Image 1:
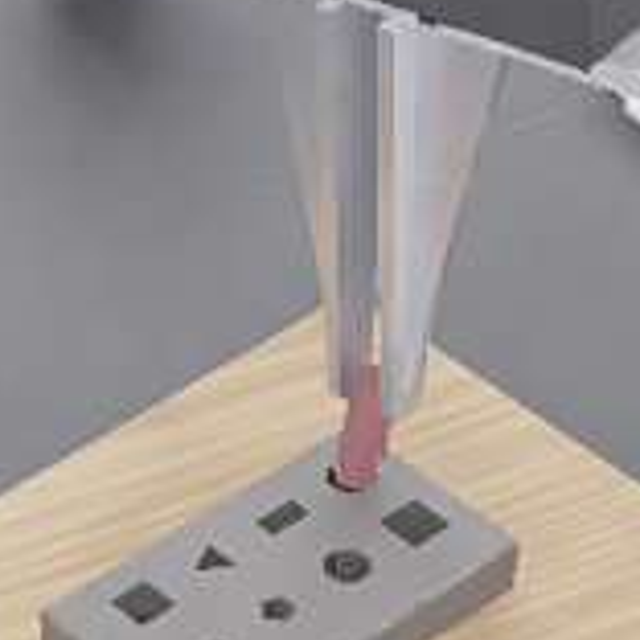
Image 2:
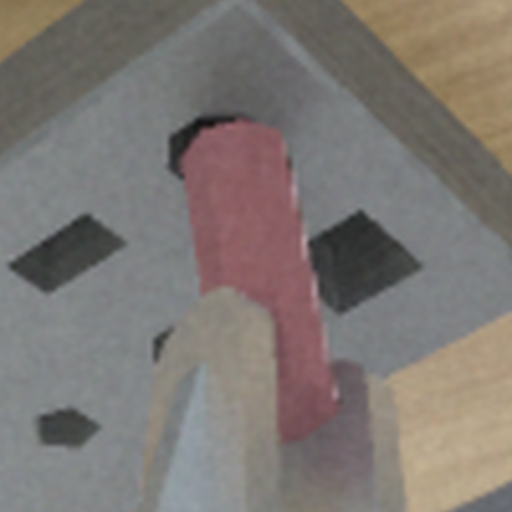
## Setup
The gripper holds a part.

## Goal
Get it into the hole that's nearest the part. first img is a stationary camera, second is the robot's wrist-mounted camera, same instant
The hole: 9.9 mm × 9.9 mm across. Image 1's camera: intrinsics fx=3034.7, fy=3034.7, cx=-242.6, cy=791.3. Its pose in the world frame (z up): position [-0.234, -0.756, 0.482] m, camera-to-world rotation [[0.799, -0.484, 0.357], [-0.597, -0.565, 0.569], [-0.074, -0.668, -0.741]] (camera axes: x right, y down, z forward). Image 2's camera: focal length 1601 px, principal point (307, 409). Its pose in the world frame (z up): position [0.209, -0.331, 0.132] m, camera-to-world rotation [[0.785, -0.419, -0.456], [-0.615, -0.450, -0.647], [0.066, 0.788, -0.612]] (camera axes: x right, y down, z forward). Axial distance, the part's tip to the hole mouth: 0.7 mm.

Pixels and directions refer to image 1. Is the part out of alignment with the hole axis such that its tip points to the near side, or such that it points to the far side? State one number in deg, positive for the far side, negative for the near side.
3

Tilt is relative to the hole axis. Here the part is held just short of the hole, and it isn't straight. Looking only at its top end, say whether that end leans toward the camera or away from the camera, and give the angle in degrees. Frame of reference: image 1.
Toward the camera, 3°

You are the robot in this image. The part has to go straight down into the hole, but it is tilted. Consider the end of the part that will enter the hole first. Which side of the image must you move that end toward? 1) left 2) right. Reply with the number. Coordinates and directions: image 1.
2

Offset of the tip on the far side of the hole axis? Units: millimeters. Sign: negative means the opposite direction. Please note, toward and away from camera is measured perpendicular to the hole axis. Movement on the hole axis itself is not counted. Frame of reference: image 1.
0.4

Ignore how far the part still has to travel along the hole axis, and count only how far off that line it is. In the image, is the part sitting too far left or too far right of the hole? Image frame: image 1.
Right

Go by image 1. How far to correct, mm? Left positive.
1.3 mm

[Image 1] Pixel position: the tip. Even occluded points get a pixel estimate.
(355, 473)

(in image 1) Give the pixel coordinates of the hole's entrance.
(349, 476)

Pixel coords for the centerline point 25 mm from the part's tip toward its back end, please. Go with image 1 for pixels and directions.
(375, 392)

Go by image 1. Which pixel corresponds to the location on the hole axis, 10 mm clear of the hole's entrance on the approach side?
(352, 442)

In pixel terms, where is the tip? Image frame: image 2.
(236, 158)

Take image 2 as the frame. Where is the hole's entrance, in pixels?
(221, 155)

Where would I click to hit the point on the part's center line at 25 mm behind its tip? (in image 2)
(274, 376)

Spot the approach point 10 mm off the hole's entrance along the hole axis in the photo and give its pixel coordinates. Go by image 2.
(225, 232)

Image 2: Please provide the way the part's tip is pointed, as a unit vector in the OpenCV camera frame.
[-0.15, -0.83, 0.54]

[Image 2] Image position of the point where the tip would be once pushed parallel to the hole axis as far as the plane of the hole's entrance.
(235, 153)

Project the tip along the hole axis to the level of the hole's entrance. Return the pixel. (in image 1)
(355, 475)
